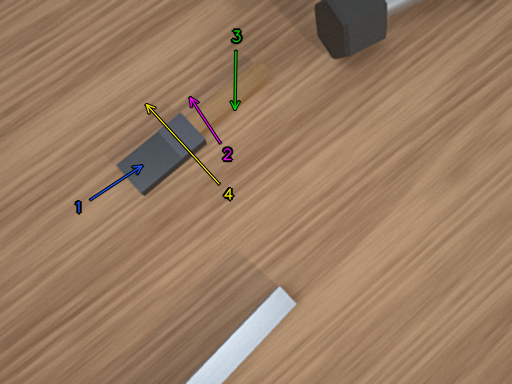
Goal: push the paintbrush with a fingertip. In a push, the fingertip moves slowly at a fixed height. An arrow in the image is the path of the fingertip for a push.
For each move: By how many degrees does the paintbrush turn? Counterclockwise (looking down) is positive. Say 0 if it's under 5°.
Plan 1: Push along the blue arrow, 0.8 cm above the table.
0
